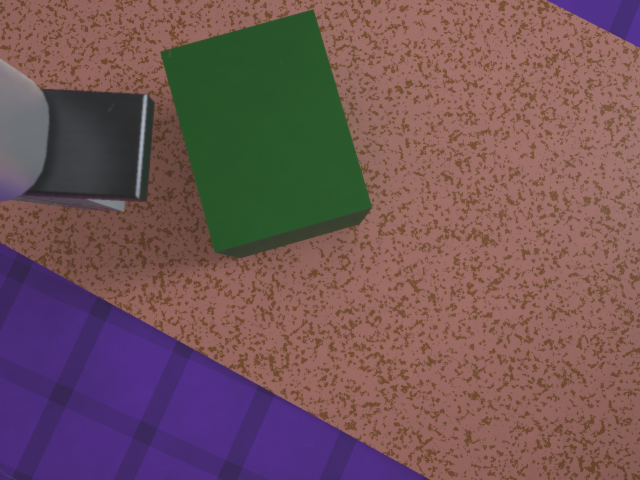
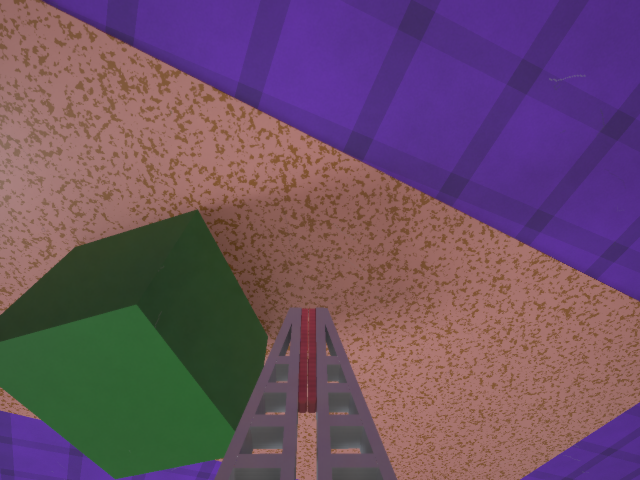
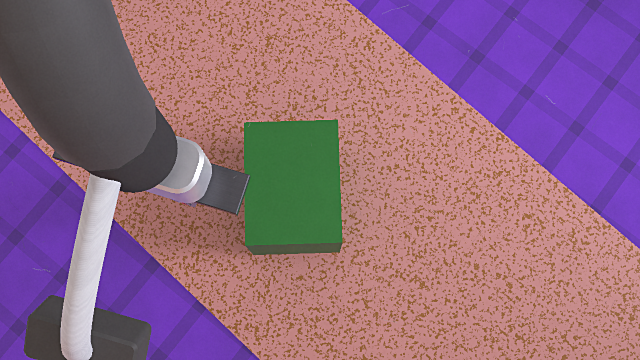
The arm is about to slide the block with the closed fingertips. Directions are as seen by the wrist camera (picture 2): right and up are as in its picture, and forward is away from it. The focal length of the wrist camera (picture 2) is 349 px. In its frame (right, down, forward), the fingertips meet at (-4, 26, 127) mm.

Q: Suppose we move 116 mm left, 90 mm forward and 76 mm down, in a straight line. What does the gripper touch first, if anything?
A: The block

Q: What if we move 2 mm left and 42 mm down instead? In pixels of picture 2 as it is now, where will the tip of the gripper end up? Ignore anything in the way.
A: (301, 429)

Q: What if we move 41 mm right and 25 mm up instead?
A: (421, 243)

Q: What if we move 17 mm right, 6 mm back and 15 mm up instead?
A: (358, 272)

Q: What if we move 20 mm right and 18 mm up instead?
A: (363, 264)

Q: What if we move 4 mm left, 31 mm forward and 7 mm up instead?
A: (302, 284)

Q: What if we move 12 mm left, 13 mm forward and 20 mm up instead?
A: (279, 256)
